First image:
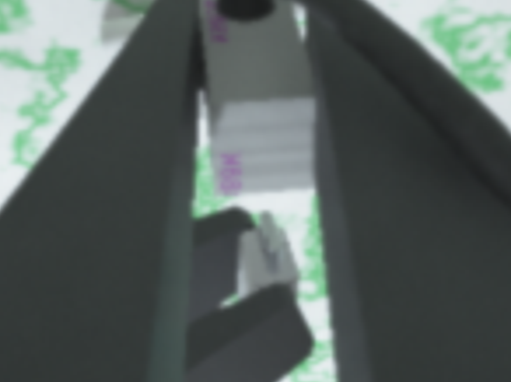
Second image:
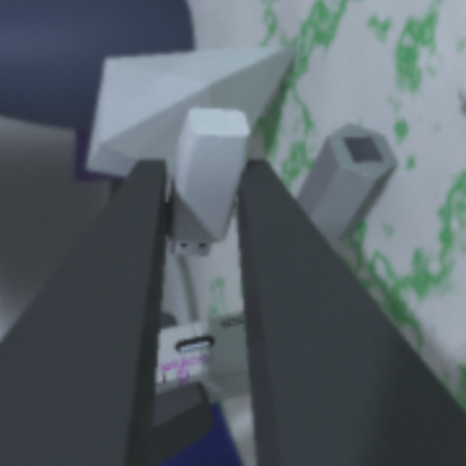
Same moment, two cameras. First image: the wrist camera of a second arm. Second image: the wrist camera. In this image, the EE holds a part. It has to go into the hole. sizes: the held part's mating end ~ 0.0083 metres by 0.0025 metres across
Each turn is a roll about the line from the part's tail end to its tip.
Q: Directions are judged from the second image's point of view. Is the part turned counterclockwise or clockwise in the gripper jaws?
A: Counterclockwise
